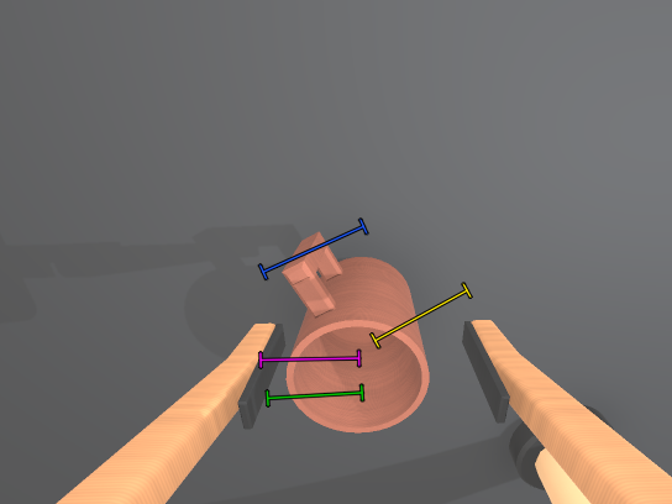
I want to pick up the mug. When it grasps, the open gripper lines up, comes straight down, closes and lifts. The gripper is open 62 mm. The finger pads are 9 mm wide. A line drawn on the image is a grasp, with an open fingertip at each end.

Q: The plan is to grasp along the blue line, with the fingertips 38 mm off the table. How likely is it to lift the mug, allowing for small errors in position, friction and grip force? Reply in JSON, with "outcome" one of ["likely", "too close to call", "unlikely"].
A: {"outcome": "likely"}
